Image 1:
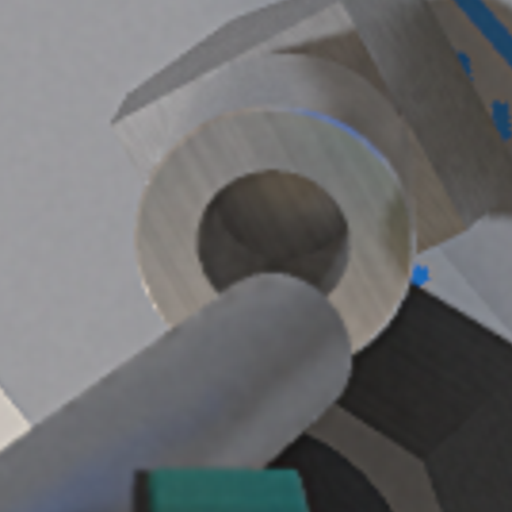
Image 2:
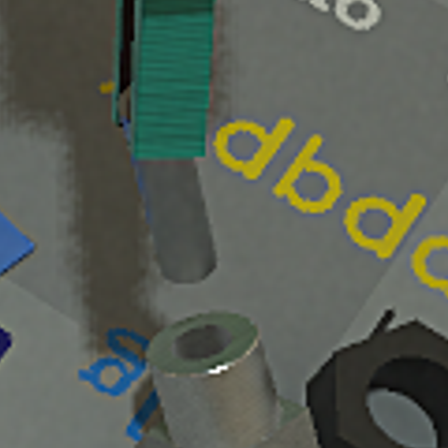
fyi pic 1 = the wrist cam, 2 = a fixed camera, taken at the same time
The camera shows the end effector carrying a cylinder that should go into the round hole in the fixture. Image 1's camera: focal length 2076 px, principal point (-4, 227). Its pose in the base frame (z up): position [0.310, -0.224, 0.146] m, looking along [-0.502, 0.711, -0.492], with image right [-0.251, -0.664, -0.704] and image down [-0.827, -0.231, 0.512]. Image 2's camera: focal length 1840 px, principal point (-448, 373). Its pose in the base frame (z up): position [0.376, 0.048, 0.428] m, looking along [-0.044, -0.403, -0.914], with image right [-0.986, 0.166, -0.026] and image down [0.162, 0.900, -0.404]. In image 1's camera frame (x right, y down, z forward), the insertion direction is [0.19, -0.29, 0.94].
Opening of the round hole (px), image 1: (272, 244)
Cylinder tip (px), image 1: (279, 347)
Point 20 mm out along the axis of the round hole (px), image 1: (258, 316)
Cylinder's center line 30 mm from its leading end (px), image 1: (115, 479)
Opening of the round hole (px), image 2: (201, 342)
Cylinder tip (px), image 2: (188, 263)
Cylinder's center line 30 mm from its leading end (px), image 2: (167, 175)
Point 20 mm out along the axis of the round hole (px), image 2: (179, 271)
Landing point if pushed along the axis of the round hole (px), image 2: (210, 335)
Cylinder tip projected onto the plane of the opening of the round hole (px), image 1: (292, 271)

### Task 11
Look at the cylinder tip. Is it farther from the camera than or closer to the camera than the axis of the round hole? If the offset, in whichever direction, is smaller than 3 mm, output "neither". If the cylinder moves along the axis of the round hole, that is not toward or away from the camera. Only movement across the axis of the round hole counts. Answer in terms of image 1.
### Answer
neither

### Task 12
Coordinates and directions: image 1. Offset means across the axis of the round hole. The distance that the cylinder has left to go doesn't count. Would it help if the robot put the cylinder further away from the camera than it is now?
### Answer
No

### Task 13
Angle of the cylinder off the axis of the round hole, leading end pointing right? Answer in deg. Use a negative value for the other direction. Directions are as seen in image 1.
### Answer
19

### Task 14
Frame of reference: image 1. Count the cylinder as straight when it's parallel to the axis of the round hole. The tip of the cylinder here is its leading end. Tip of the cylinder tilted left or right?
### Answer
Right

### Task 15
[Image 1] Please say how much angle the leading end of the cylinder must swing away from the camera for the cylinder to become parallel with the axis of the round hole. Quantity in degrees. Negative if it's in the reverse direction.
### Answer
3

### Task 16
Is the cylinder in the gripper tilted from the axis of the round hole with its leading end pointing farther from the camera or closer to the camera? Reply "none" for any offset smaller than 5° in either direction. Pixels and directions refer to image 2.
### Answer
Farther
